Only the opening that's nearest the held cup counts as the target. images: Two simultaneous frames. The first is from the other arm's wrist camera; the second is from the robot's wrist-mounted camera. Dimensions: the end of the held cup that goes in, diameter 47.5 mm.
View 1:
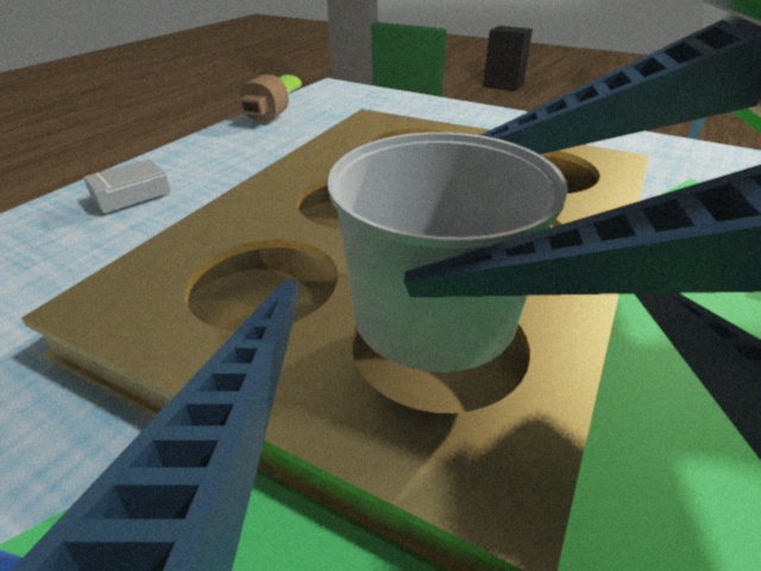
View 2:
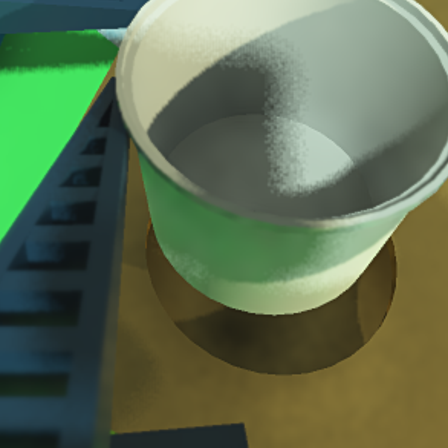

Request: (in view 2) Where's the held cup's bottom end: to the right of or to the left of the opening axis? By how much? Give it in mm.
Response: Left, 3.4 mm

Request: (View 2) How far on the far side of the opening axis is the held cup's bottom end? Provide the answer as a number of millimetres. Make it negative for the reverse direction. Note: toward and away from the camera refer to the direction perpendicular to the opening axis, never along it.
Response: +1.4

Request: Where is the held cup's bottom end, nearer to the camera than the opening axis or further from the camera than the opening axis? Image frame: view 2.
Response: Further
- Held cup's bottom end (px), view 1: [434, 311]
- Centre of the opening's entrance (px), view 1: [439, 340]
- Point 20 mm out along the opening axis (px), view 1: [443, 291]
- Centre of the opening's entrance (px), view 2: [269, 244]
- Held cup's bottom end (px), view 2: [262, 203]
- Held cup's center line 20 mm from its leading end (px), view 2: [273, 149]
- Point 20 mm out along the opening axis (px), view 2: [280, 200]
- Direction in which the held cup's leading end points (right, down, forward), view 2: [0.02, 0.64, 0.77]
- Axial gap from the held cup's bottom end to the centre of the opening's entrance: 14.7 mm
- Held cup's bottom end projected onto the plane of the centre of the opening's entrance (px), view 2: [255, 235]
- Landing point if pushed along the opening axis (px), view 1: [431, 346]
